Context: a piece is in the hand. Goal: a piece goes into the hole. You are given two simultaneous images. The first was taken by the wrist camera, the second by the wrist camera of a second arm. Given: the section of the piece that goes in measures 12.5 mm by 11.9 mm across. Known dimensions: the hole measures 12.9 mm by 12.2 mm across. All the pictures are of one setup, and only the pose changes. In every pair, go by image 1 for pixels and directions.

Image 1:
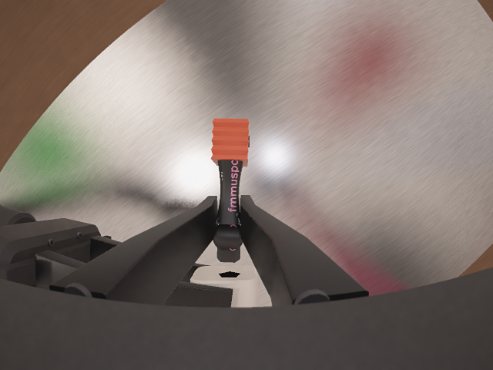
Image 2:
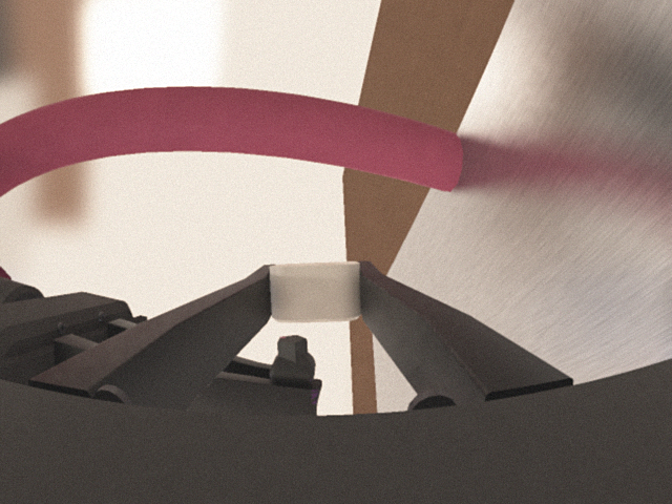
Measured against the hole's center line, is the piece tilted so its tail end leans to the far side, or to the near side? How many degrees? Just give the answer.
0°
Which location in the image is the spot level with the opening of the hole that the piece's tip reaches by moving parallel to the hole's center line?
(229, 278)
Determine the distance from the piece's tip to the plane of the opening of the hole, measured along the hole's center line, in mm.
10

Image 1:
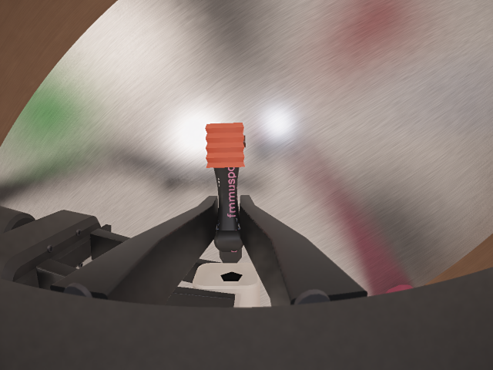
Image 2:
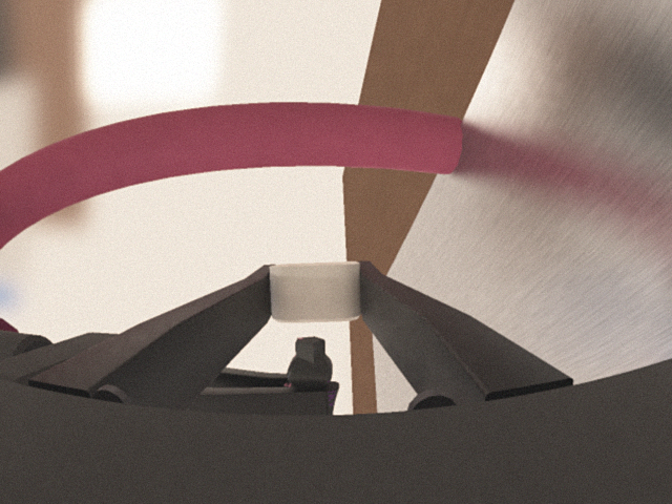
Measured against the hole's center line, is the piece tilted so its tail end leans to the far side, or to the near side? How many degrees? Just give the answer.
0°
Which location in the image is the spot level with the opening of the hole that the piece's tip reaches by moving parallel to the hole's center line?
(231, 276)
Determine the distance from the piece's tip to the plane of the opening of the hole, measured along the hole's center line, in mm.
11

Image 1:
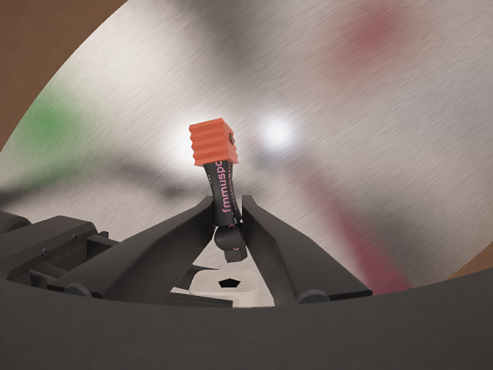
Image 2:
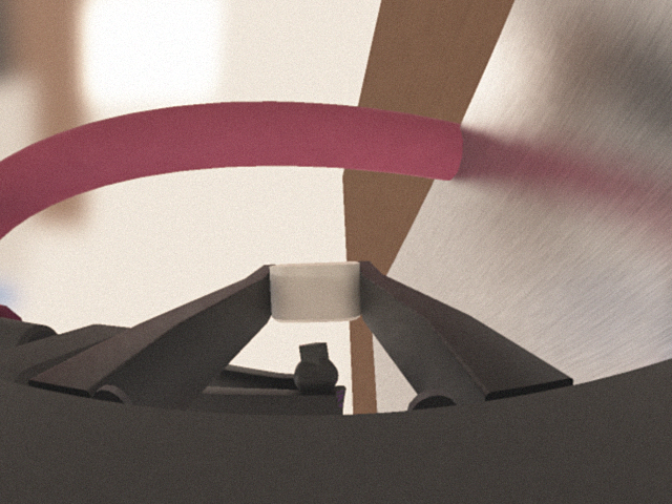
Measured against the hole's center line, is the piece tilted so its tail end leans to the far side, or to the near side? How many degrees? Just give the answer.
7° to the far side
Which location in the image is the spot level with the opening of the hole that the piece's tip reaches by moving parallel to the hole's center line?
(236, 282)
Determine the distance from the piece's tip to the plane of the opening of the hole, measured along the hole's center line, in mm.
14
